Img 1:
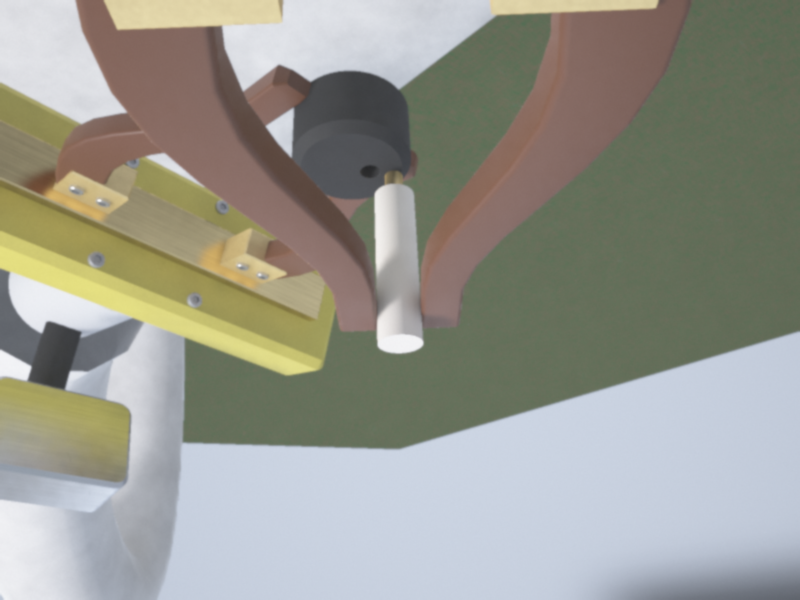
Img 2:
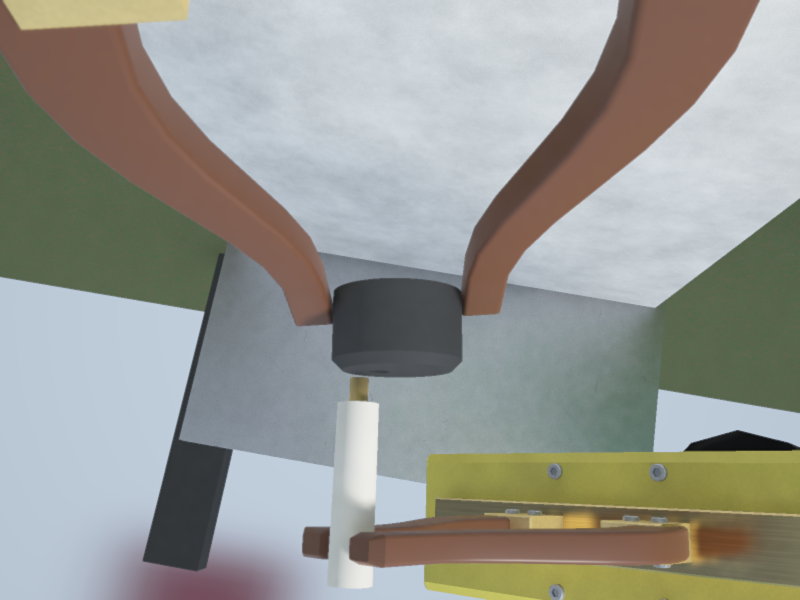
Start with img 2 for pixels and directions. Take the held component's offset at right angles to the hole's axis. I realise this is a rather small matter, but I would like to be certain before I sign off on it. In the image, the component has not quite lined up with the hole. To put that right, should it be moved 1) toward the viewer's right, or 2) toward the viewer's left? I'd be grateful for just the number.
1
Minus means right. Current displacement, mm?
3.9 mm
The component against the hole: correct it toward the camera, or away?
toward the camera
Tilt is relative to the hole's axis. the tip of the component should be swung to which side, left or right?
left
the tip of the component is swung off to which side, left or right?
right
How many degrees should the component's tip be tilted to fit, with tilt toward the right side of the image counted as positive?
-1.6°
